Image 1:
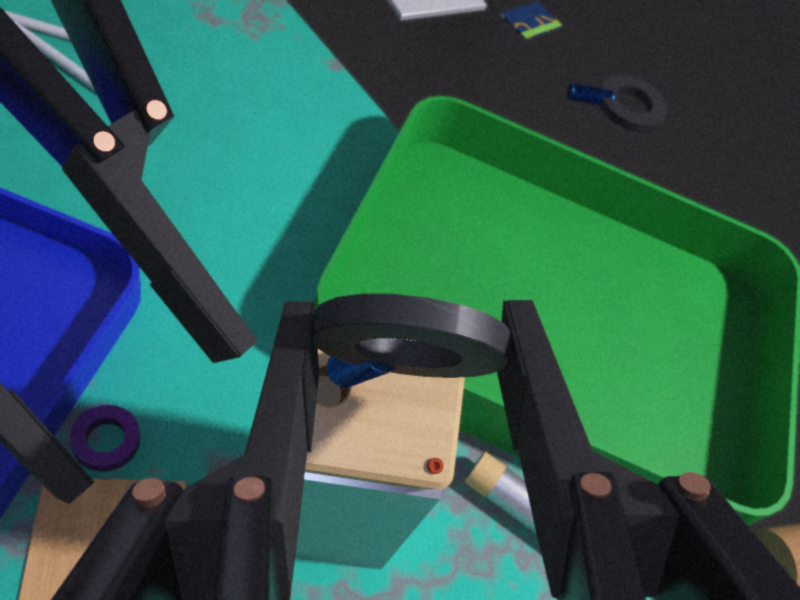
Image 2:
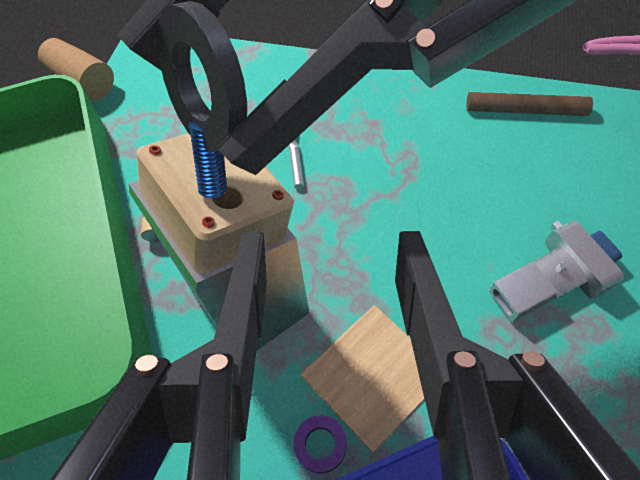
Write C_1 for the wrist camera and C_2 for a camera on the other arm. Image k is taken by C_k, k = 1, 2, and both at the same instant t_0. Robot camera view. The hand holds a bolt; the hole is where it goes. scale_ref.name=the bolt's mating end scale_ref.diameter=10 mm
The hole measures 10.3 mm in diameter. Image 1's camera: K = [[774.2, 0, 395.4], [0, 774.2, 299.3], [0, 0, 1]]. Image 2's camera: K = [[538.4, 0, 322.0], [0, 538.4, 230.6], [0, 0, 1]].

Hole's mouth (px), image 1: (329, 385)
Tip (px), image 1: (343, 368)
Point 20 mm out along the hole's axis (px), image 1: (339, 373)
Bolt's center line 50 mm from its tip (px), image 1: (434, 329)
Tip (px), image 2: (212, 190)
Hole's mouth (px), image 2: (227, 196)
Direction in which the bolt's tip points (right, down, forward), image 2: [-0.04, 0.77, 0.64]
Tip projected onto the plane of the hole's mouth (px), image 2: (212, 195)
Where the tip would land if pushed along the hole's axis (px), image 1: (342, 370)

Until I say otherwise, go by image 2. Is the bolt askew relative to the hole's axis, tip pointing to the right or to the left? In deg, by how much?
Right, 9°

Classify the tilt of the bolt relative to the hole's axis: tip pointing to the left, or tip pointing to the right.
Right

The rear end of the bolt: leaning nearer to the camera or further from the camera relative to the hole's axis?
Further

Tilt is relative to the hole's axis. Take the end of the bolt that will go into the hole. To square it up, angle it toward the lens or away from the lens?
Away from the lens

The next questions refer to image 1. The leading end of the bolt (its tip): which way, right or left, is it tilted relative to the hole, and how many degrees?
Left, 14°

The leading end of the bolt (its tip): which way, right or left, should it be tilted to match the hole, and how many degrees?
Right, 14°
